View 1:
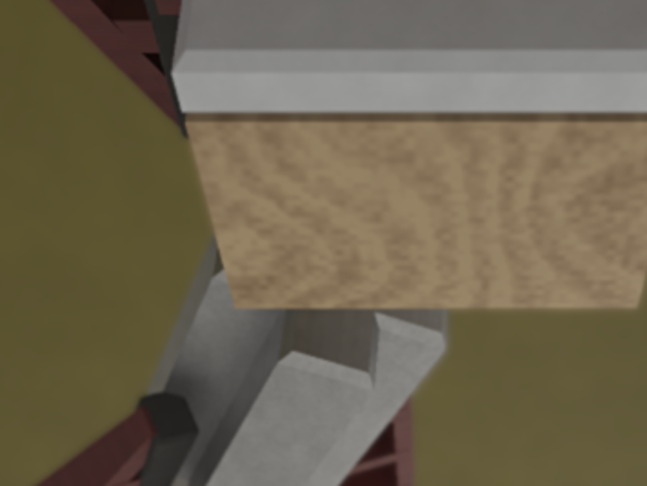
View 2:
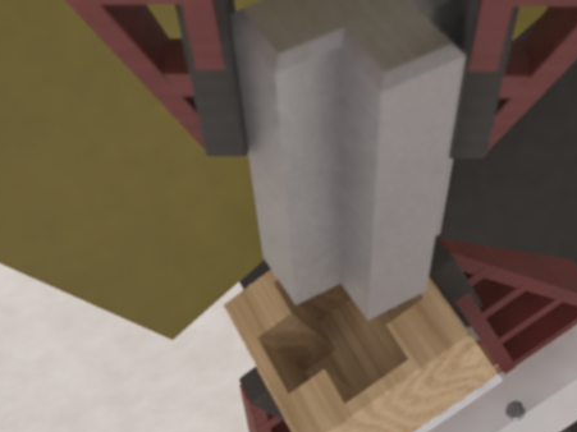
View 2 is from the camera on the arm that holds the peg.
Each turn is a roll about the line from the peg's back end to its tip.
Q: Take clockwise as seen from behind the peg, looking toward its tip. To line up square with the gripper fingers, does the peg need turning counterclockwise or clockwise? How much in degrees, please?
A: Clockwise, 31°

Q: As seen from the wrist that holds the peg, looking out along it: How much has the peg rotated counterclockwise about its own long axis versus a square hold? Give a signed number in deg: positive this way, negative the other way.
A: 31

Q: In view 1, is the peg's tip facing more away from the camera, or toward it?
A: Toward

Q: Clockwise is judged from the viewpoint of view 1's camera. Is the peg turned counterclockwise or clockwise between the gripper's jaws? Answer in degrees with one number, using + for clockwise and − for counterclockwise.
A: 31

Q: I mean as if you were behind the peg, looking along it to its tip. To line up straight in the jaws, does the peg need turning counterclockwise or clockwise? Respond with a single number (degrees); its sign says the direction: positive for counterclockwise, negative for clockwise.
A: -31
